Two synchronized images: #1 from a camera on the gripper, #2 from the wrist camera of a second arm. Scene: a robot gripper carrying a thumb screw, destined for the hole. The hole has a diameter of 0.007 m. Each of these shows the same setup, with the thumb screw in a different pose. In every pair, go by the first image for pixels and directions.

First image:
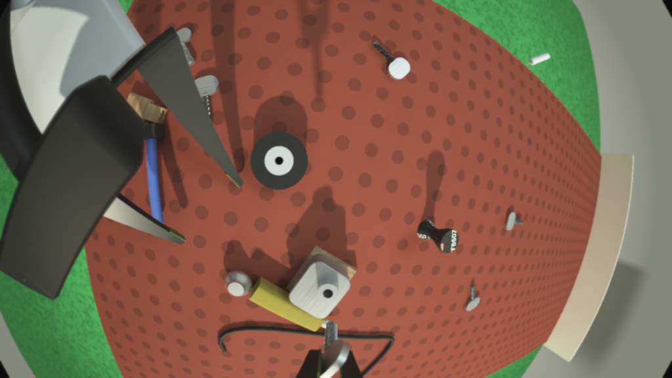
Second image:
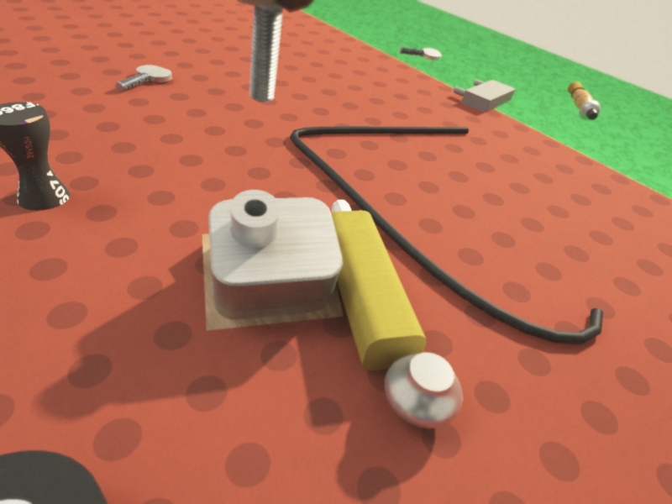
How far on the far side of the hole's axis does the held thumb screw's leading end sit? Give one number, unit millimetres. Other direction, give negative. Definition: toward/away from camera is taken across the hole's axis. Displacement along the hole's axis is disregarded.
1.7
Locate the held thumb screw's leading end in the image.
[331, 325]
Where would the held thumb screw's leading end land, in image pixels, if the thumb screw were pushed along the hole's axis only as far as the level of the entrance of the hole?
[331, 296]

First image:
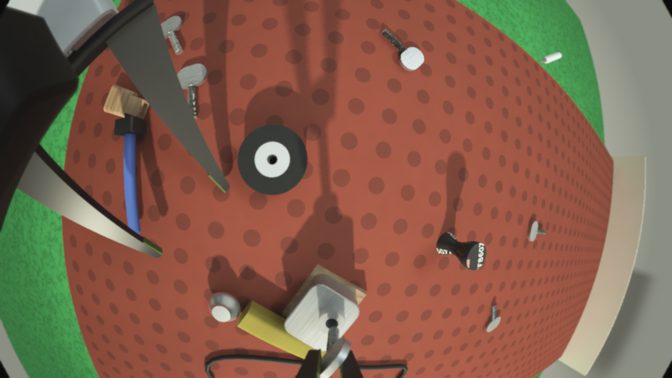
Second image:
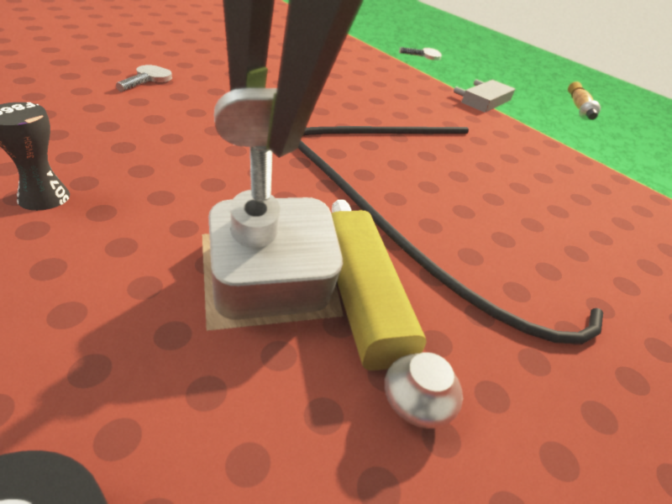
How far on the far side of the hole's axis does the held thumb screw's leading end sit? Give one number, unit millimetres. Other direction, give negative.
2.9
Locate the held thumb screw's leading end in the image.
[333, 330]
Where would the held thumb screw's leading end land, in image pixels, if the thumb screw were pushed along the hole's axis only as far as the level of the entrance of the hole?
[334, 328]

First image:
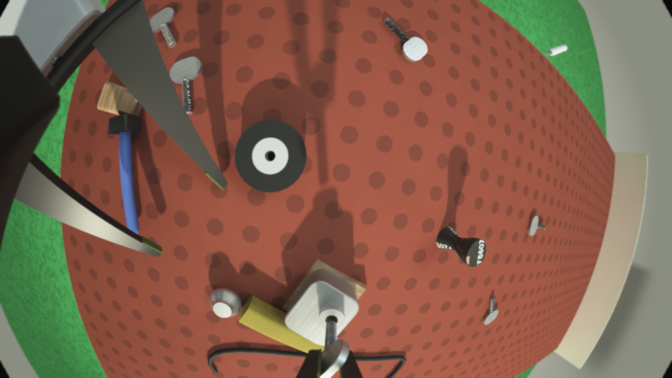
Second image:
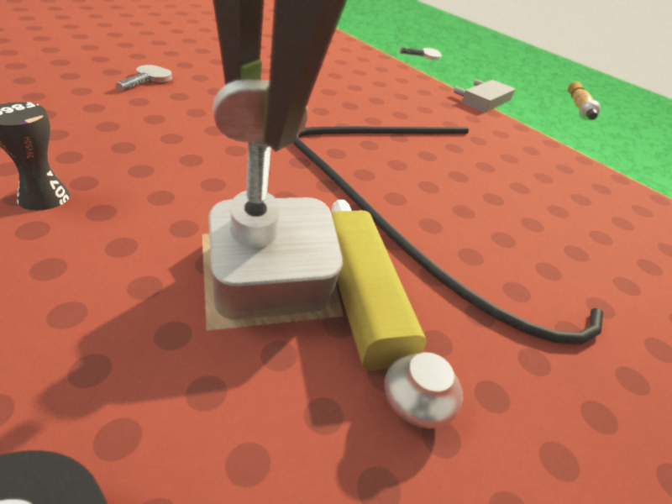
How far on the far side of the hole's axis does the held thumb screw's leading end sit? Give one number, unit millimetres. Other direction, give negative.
0.0
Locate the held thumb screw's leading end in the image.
[331, 325]
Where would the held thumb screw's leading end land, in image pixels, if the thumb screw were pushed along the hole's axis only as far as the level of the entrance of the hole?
[331, 320]

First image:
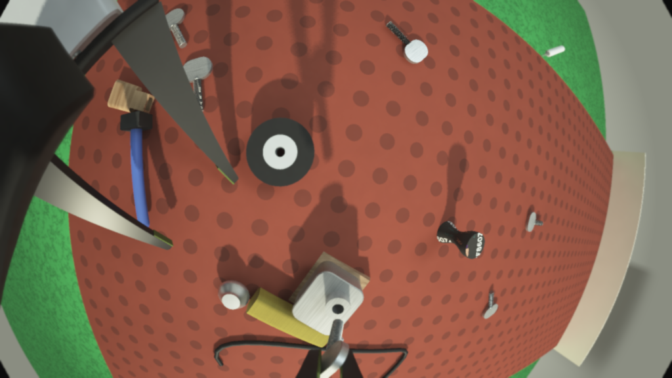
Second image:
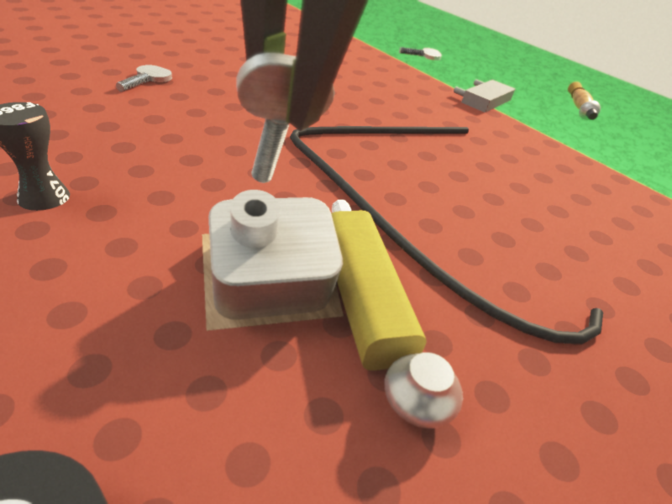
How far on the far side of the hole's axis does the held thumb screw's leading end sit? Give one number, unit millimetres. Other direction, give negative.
1.5
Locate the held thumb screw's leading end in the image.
[338, 322]
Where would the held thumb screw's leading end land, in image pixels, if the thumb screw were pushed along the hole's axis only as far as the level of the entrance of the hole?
[338, 311]

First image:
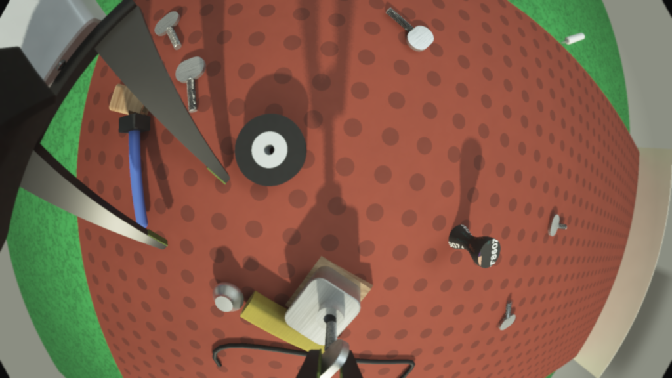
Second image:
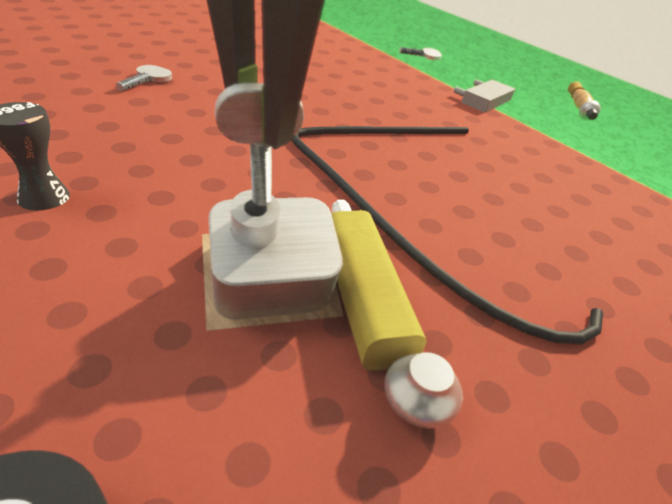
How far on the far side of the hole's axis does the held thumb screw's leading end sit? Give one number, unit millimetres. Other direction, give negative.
3.0
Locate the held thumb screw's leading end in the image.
[331, 325]
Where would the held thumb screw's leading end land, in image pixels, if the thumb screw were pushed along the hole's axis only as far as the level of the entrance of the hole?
[331, 324]
